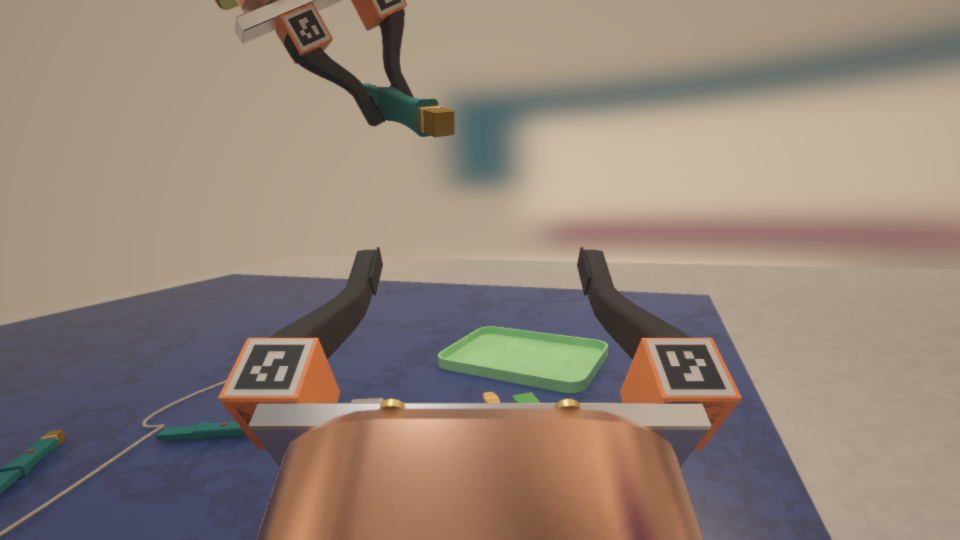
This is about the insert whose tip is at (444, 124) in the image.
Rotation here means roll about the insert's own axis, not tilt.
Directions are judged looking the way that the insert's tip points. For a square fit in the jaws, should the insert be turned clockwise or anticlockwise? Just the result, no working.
Clockwise
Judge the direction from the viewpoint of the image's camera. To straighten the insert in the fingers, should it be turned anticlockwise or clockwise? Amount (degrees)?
Anticlockwise, 21 degrees
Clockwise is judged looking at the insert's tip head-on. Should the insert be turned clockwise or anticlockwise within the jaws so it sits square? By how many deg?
Anticlockwise, 21 degrees
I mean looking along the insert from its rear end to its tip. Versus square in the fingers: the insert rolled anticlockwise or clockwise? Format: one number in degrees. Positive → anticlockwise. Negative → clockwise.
21
